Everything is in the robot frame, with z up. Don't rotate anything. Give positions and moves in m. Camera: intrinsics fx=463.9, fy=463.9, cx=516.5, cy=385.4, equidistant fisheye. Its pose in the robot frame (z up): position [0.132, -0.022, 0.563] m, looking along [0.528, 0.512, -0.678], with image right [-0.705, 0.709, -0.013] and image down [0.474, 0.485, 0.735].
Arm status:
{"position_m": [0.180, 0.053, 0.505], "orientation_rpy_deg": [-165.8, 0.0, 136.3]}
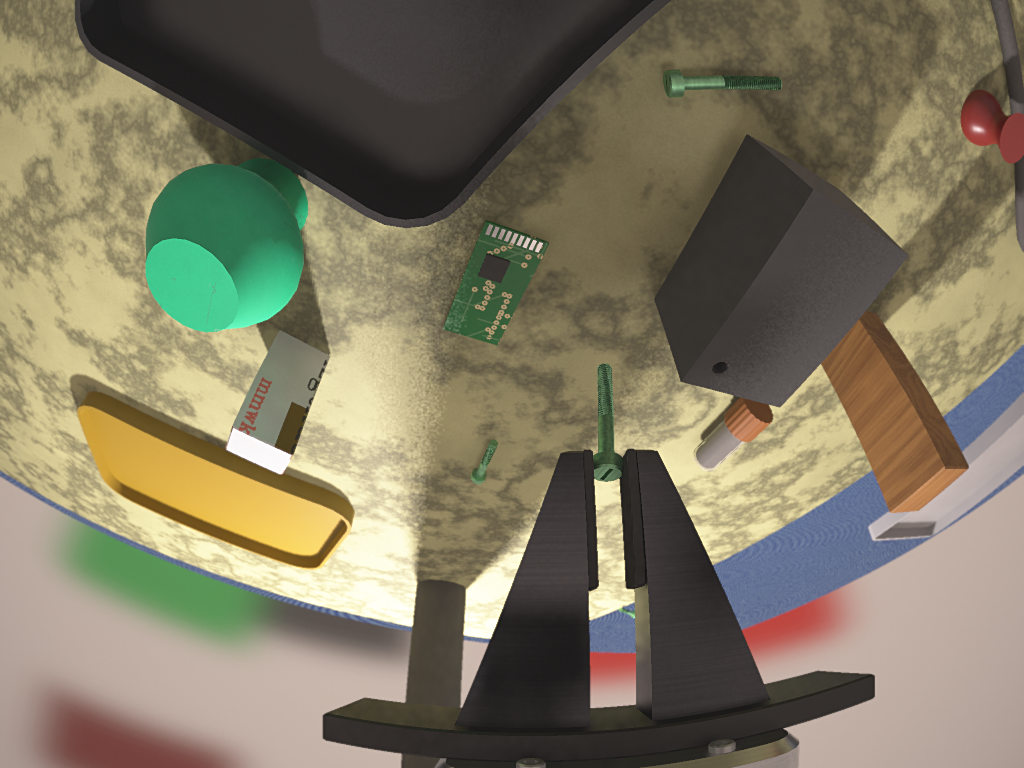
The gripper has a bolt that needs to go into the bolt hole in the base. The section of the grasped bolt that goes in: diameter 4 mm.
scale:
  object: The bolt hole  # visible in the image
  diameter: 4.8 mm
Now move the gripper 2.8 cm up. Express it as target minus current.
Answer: [0.000, 0.000, 0.028]
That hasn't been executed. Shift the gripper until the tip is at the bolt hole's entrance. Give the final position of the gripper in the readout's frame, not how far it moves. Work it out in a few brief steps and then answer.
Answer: Now at [0.180, 0.053, 0.505]
Move by [-0.024, 0.024, 0.000]
x: 0.180 - 0.024 = 0.156
y: 0.053 + 0.024 = 0.077
z: 0.505 + 0.000 = 0.505
So: [0.156, 0.077, 0.505]
